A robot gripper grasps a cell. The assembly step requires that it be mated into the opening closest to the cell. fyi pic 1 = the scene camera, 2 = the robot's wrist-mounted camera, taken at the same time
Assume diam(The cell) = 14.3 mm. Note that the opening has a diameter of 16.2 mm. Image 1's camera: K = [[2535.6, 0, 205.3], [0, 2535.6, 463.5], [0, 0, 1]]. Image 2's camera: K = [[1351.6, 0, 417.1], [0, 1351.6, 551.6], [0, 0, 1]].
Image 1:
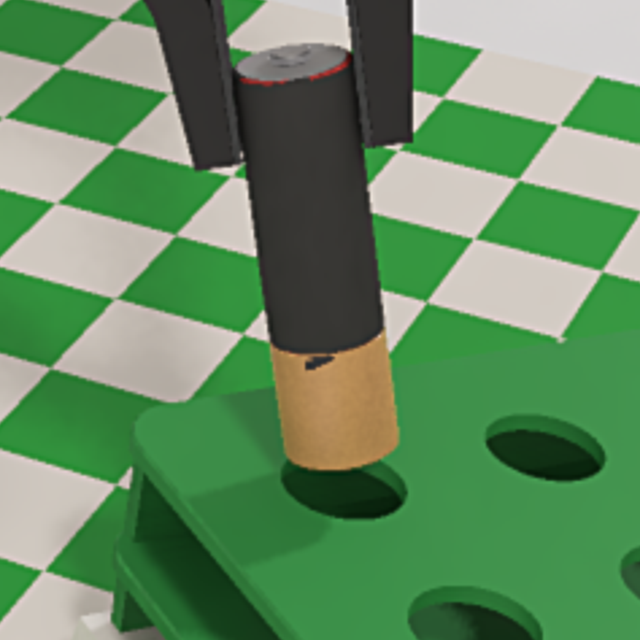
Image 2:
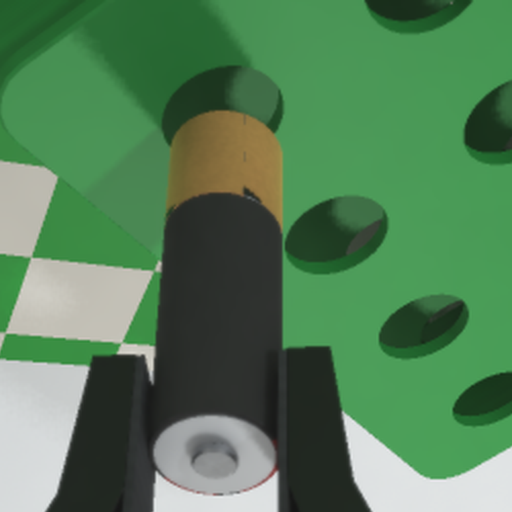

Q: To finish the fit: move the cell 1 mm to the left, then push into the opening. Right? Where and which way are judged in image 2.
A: Not yet. That move goes the wrong way. Swing the cell's back end 14.4 degrees to the right and 9.9 degrees further from the camera, pivoting on its tip. Move the cell 1 mm to the right. Then push it straight in.
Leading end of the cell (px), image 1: (342, 446)
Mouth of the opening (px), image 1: (343, 483)
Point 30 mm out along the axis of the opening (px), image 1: (385, 276)
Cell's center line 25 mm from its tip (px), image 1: (317, 260)
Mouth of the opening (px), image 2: (223, 117)
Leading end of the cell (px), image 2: (226, 156)
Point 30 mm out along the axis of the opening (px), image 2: (289, 289)
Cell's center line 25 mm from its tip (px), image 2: (221, 292)
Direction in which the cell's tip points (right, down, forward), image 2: [-0.06, -0.81, 0.58]
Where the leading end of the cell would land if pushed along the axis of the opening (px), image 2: (214, 124)
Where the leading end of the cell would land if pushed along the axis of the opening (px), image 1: (334, 486)
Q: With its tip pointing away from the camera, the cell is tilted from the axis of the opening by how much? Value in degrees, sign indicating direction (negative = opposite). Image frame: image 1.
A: -4.8
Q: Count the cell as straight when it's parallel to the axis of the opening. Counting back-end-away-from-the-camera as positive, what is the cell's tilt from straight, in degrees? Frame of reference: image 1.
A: 4.8 degrees
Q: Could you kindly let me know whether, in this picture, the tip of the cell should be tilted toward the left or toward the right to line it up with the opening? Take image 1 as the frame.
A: The tip should be tilted toward the left.
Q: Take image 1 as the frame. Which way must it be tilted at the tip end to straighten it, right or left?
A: left
